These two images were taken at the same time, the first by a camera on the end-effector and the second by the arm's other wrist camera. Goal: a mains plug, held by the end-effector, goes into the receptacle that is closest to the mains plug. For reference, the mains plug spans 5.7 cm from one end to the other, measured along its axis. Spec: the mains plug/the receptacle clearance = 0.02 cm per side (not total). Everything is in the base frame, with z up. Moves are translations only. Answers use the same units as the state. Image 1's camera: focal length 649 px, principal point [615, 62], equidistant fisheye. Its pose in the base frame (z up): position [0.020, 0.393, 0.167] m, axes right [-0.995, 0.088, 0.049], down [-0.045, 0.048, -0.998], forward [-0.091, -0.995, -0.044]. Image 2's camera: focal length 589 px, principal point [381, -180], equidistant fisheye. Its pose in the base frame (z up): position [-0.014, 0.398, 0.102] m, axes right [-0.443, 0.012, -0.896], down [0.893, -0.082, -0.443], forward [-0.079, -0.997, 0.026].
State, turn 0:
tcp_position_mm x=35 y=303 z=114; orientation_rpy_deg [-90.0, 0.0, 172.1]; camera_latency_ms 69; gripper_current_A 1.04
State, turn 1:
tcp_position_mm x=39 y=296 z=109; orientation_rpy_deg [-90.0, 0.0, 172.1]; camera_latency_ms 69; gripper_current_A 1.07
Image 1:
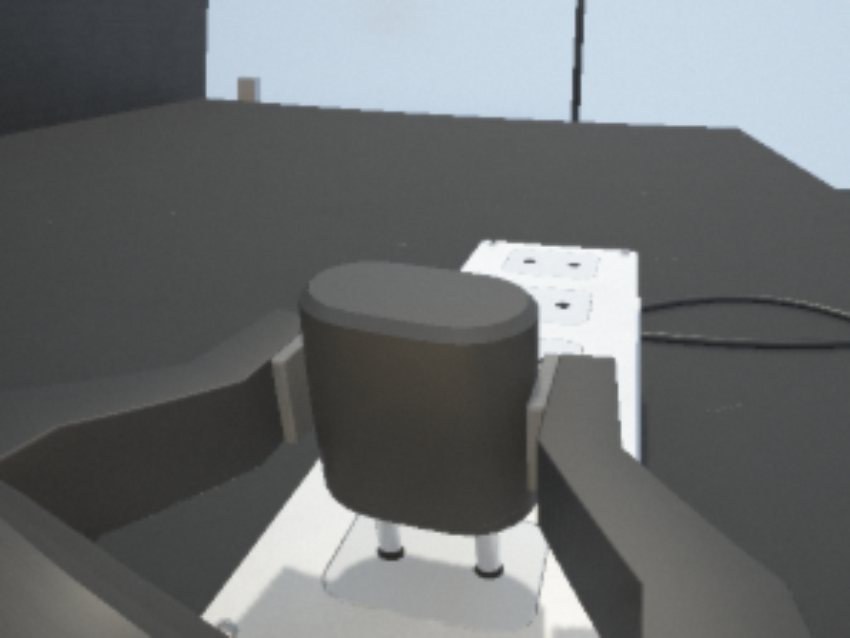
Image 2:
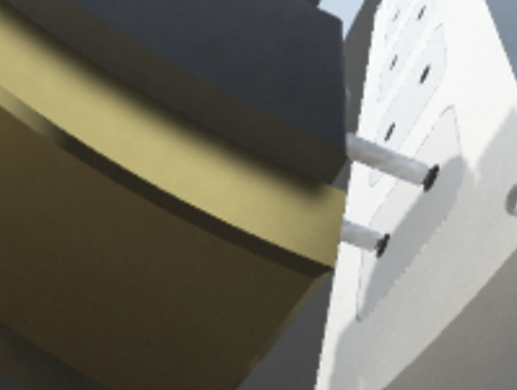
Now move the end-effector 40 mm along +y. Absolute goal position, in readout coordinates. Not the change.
x=39 y=336 z=109
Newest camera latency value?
69 ms
